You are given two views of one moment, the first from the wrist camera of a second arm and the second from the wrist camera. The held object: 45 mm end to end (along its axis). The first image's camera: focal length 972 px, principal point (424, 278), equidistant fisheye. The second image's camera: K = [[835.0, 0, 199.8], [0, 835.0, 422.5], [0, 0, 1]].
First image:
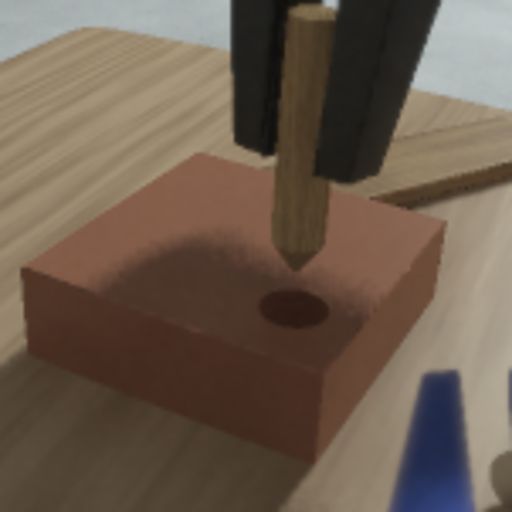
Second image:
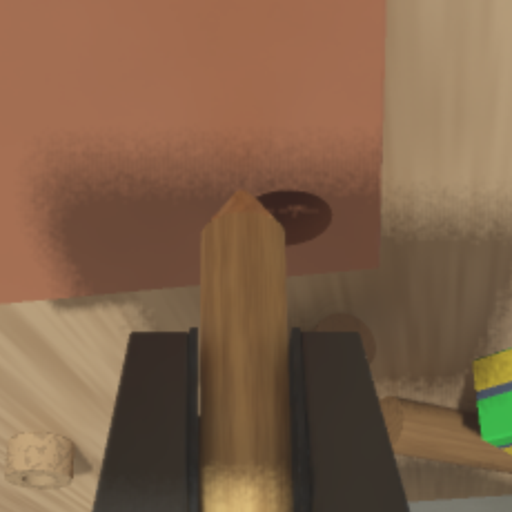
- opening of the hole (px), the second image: (284, 219)
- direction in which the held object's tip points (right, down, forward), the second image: [0.01, -0.93, 0.36]
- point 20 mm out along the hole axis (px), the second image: (290, 366)
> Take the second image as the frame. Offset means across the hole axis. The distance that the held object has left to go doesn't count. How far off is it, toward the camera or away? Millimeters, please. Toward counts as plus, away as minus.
+8.2 mm
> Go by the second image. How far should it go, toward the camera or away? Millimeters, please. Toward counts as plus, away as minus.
-8.2 mm
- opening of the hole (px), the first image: (293, 308)
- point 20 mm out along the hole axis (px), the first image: (303, 199)
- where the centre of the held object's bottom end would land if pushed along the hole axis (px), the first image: (294, 278)
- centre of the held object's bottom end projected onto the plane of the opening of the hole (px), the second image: (242, 180)
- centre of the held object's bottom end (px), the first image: (295, 268)
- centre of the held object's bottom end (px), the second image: (242, 195)
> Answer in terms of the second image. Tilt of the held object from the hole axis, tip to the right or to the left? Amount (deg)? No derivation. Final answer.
1° right
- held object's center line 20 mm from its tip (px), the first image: (304, 161)
